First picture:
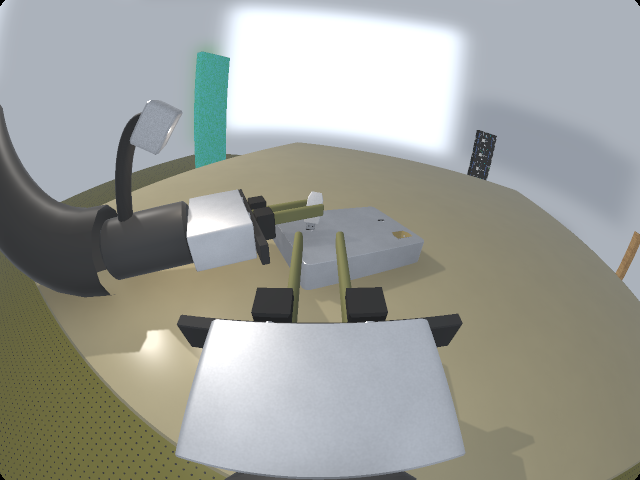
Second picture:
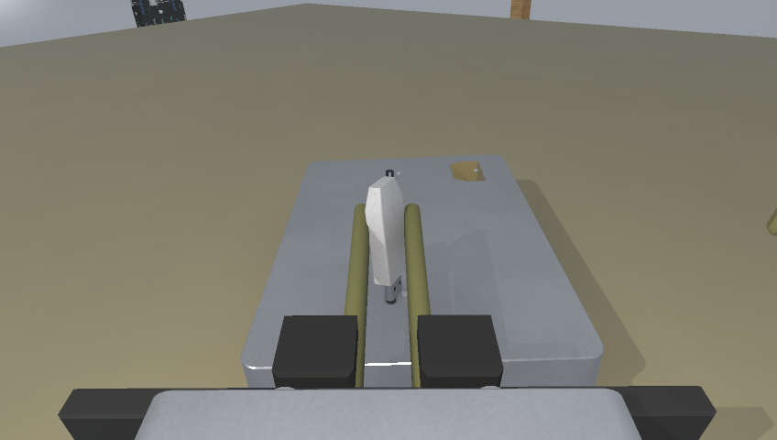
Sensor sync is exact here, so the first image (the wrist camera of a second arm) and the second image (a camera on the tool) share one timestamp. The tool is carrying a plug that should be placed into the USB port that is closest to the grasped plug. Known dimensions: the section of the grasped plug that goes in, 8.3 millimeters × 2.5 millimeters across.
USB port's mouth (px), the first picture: [310, 228]
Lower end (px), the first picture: [310, 228]
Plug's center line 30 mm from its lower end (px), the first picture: [315, 199]
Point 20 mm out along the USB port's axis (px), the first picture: [311, 209]
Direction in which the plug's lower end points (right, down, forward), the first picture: [-0.18, 0.91, 0.37]
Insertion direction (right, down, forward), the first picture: [-0.09, 0.87, 0.48]
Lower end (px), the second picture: [394, 294]
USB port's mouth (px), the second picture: [391, 294]
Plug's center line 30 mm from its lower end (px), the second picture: [384, 203]
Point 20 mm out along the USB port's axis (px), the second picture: [388, 240]
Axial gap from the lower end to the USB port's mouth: 1 mm
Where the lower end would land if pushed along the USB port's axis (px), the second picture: [394, 296]
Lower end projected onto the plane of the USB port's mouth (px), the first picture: [310, 229]

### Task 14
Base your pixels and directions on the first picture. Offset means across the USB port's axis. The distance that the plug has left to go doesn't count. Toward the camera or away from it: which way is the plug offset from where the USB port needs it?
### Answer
Toward

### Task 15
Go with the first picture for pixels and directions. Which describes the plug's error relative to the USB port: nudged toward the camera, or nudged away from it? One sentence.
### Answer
It's nudged toward the camera.

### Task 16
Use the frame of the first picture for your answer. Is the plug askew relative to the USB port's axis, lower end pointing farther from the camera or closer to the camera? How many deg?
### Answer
Closer, 6.6°

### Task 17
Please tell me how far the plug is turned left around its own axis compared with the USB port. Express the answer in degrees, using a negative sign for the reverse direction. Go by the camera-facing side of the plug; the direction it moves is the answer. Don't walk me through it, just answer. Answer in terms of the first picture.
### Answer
25.1

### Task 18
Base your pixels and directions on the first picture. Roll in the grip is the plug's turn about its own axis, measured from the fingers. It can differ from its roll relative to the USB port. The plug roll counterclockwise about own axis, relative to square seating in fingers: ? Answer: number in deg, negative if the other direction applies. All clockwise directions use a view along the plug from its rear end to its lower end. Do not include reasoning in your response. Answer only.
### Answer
-25.7

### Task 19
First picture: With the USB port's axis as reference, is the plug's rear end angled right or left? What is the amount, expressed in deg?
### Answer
Right, 5.4°

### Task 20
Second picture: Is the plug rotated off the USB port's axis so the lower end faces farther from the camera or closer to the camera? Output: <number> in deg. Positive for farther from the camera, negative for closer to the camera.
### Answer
-7.8

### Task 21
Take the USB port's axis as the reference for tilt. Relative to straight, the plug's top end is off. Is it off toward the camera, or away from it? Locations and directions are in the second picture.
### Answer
away
